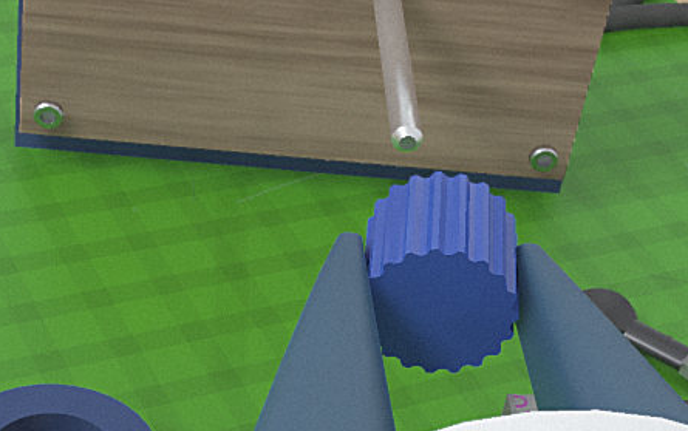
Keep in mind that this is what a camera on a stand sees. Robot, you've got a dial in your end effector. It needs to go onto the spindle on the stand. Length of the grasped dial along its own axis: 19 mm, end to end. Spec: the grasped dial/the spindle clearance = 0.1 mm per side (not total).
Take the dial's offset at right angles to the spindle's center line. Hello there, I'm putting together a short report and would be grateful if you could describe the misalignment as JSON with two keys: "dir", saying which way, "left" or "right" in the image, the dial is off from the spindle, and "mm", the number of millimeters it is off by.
{"dir": "right", "mm": 3.0}

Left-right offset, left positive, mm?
-3.0 mm

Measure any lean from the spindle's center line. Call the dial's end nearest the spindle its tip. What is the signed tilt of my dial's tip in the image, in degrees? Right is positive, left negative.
7°

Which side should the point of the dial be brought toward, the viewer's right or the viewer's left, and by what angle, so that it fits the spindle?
The viewer's left, 7°

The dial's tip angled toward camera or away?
away

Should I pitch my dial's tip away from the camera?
No.

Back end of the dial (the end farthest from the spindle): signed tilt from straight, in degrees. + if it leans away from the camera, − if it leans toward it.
-2°

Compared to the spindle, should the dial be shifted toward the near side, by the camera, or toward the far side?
Toward the near side, 1.3 mm.

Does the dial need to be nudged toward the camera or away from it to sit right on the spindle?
Toward it

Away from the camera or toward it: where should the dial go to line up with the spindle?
Toward it
